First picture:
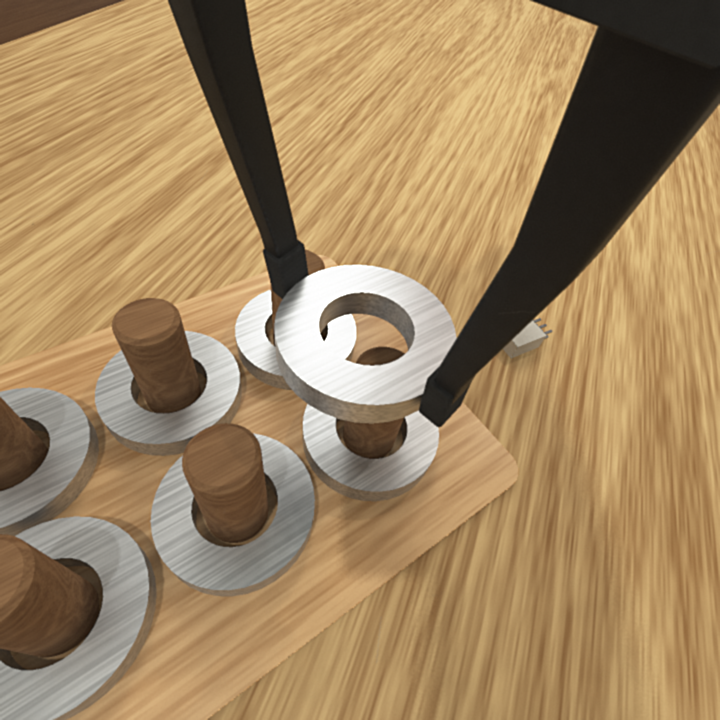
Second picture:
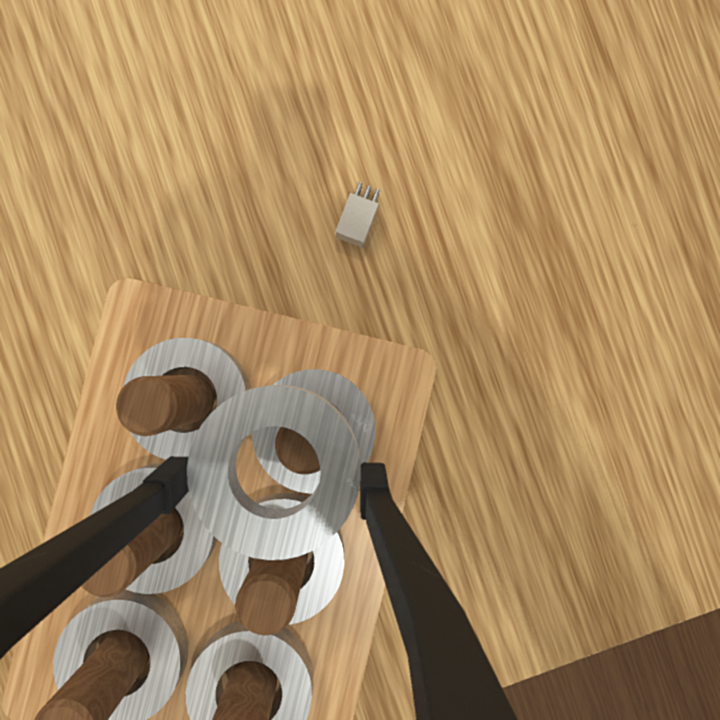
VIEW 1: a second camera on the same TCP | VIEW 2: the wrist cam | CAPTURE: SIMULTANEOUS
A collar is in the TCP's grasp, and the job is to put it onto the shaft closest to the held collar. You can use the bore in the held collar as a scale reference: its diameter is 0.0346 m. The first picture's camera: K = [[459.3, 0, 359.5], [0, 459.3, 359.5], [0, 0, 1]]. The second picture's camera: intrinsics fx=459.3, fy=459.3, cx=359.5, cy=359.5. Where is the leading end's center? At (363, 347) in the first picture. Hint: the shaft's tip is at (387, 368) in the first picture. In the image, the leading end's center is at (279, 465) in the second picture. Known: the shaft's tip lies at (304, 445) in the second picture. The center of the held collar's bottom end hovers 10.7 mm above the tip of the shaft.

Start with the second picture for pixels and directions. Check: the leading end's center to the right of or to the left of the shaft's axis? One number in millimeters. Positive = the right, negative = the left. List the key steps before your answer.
Leading end at (279, 465), shaft at (304, 445)
Gap along the axis ≈ 10.7 mm
Pushed straight on, it lands at (283, 460)
Its miss has a component of 21.2 px to the left
Scale that way ≈ 2.36 px/mm
Offset = 21.2 / 2.36 = 9.0 mm
Answer: -9.0
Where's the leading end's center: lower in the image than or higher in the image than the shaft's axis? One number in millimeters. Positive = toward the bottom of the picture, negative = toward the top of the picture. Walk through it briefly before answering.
Leading end at (279, 465), shaft at (304, 445)
Gap along the axis ≈ 10.7 mm
Pushed straight on, it lands at (283, 460)
Its miss has a component of 15.3 px toward the bottom of the picture
Scale that way ≈ 2.37 px/mm
Offset = 15.3 / 2.37 = 6.5 mm
Answer: 6.5
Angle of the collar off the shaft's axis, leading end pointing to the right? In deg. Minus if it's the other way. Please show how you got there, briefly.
Leading end at (279, 465)
10 mm back along its center line: (275, 471)
If it were straight, that would be at (275, 471)
The difference has a component of 0.0 px to the left
At about 2.65 px/mm, that's 0.0 / 2.65 = 0.0 mm
Its back end leans asin(0.0 / 10) = 0° that way
Answer: 0
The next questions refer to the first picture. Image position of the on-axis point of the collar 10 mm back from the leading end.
(366, 330)
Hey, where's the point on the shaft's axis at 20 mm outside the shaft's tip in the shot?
(396, 336)
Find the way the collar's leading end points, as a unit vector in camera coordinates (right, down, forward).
[-0.12, 0.60, 0.79]
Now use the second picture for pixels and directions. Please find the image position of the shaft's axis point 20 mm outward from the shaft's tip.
(299, 453)
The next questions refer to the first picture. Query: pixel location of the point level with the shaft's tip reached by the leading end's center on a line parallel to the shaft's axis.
(359, 364)
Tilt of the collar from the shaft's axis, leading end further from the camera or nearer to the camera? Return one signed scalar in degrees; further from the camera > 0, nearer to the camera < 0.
0
